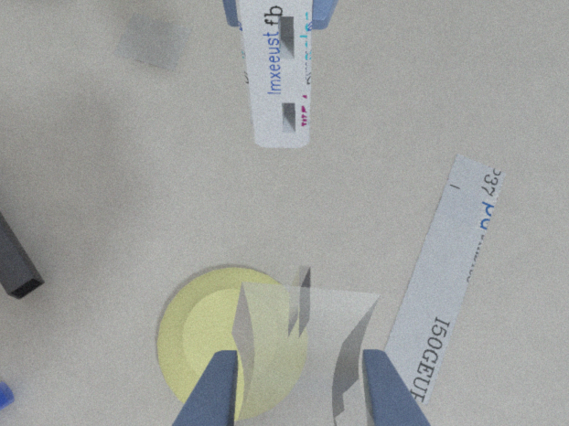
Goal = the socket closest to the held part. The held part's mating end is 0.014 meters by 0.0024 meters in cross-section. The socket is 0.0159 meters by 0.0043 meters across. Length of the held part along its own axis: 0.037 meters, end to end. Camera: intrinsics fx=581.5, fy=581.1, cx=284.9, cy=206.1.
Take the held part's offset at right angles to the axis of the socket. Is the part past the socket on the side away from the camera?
Yes
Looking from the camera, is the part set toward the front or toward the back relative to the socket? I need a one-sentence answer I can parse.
It is set toward the back.
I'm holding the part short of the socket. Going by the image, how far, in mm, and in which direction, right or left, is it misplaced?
6 mm, right
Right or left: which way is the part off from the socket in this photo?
It's off to the right.
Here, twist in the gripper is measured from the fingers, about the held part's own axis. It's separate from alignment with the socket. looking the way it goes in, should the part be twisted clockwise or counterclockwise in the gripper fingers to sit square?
counterclockwise
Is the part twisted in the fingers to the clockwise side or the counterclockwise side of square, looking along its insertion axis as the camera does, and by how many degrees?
the clockwise side, 10 degrees
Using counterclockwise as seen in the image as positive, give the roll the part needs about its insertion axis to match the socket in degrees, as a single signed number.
10
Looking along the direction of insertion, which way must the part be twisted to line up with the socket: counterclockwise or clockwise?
counterclockwise
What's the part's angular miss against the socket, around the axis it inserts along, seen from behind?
10 degrees clockwise
